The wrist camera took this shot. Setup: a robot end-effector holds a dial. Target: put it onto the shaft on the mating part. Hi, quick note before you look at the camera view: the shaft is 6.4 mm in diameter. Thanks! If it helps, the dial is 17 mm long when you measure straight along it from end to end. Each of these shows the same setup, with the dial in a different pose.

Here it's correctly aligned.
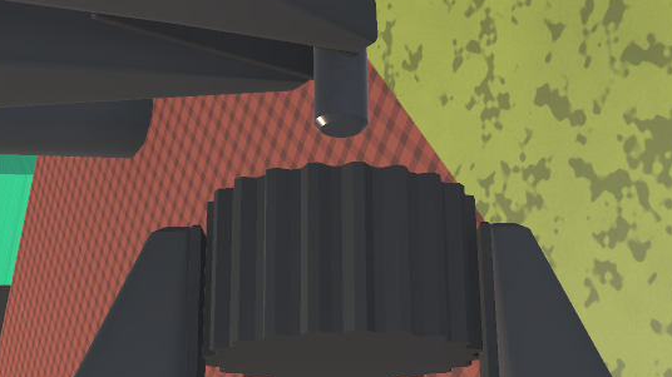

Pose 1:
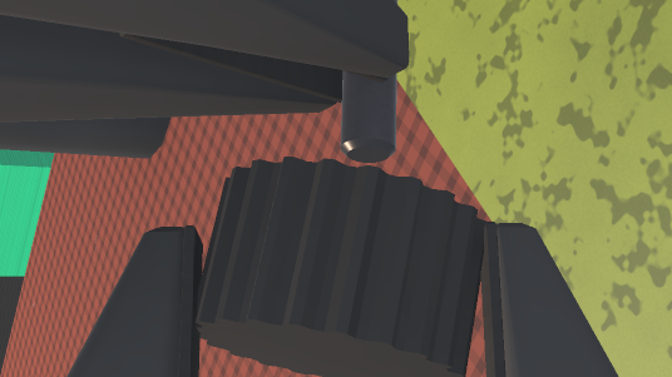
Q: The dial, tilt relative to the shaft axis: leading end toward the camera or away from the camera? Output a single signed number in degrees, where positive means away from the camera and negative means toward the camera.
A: -1
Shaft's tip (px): (368, 155)

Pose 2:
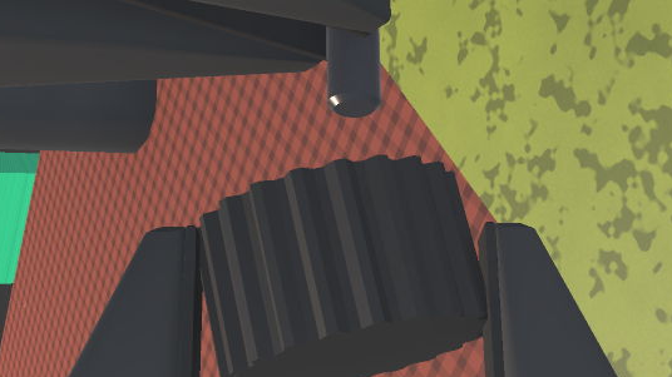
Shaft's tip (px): (354, 109)

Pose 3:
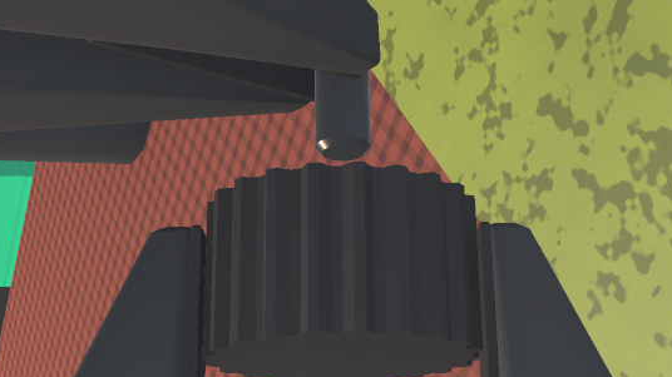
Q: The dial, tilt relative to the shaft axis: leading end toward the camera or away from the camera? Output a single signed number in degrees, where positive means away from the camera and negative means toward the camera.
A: 0
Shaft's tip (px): (343, 153)

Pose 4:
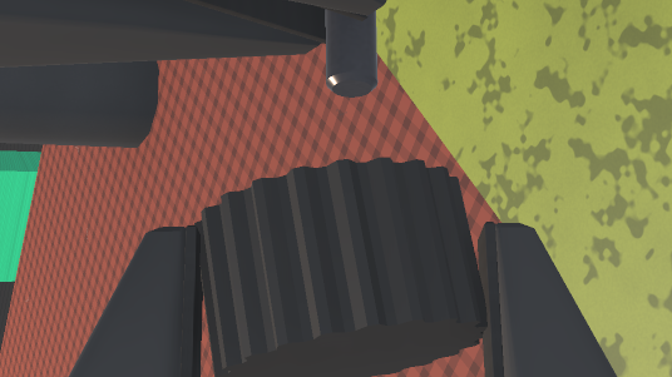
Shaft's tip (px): (352, 89)

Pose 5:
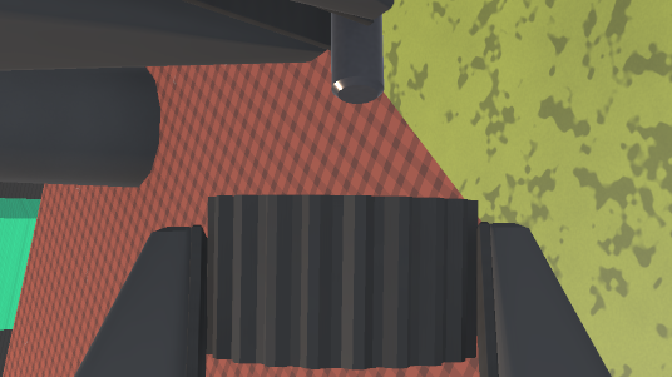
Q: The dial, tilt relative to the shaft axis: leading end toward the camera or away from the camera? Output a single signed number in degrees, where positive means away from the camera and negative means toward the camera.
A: -20
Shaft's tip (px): (357, 94)

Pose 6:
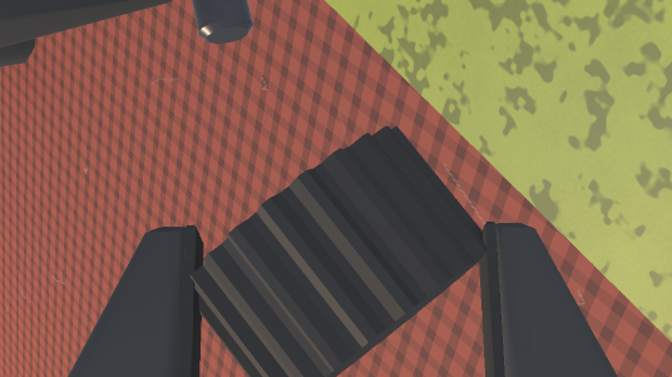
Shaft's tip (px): (227, 35)
